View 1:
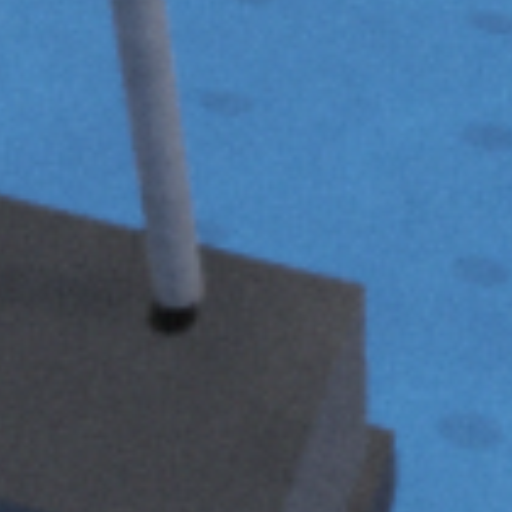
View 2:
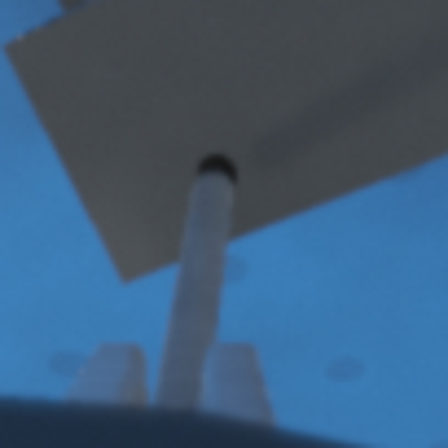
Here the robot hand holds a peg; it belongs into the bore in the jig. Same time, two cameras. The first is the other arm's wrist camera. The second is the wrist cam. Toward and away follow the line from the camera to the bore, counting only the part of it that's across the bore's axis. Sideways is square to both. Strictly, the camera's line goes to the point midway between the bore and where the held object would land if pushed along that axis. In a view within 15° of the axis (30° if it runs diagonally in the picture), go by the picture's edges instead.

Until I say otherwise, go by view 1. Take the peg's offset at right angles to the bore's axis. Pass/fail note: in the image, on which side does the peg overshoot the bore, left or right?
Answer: Right

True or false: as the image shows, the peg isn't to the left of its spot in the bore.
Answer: True

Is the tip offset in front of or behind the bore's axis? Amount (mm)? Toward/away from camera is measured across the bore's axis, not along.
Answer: behind, 0.7 mm

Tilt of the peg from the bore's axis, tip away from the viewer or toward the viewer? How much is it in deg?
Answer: toward, 8°

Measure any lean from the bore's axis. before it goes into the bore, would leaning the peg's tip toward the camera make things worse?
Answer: yes
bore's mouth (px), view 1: (171, 312)
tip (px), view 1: (178, 289)
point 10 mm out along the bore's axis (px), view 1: (162, 252)
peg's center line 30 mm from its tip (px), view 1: (143, 47)
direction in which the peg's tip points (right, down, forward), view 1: [0.14, 0.63, 0.76]
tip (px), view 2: (213, 191)
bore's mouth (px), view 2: (217, 174)
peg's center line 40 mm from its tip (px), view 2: (183, 388)
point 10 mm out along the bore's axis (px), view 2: (200, 201)
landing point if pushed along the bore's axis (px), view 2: (217, 184)
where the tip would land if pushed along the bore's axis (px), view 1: (180, 304)

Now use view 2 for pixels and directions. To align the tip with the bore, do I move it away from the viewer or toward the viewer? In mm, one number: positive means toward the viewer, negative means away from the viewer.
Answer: 1.0

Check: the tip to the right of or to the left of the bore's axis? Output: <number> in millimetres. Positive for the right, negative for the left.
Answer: 0.6
